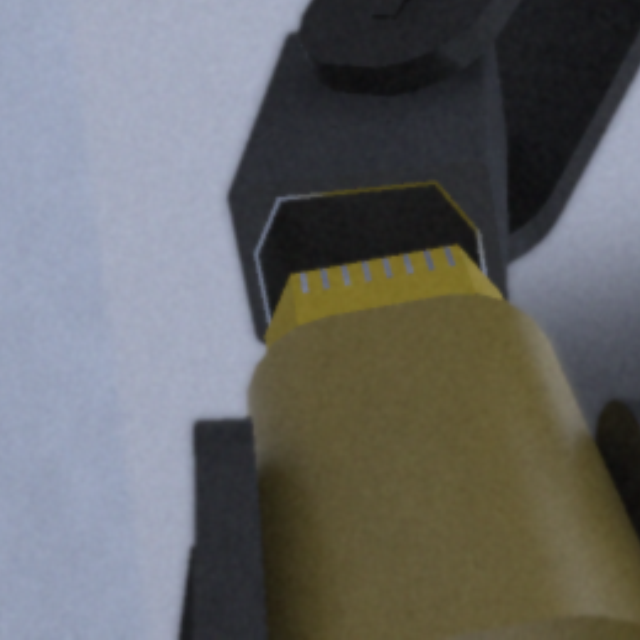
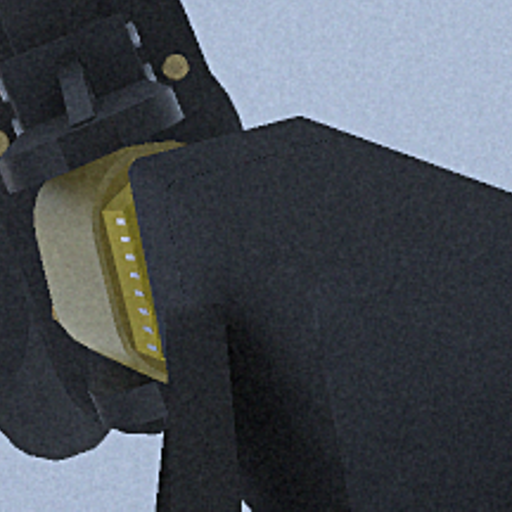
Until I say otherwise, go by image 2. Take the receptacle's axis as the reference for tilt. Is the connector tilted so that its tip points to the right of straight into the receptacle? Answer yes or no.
no
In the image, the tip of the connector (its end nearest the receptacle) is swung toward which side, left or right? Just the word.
left
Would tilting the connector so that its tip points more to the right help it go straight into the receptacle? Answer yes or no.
yes
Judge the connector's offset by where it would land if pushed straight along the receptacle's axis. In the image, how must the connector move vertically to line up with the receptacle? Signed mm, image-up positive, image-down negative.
+2.5 mm
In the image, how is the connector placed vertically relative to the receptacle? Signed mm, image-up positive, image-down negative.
-2.5 mm
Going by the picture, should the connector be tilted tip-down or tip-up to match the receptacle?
tip-down
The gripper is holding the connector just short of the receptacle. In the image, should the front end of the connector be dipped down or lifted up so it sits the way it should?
down
